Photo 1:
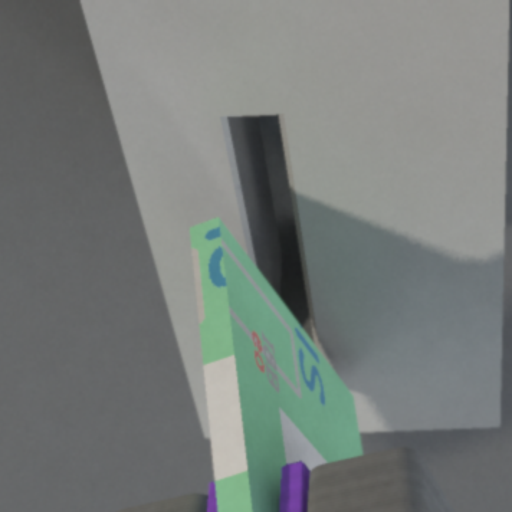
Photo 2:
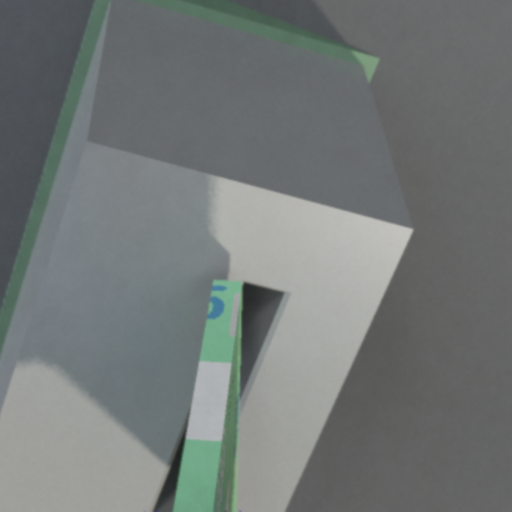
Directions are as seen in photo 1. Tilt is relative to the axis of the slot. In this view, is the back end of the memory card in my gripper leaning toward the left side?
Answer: No
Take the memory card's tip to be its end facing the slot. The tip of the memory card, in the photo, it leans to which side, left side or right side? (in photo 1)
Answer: left
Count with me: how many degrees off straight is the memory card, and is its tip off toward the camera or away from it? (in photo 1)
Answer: 4 degrees, toward the camera.
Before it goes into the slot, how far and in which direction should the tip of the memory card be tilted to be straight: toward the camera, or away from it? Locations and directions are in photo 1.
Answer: 4° away from the camera
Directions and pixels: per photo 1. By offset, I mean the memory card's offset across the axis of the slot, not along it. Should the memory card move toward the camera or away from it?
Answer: toward
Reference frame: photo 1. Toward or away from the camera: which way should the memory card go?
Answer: Toward the camera
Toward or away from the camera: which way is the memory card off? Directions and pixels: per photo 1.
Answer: Away from the camera
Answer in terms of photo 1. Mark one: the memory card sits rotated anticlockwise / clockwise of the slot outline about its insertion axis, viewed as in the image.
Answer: anticlockwise
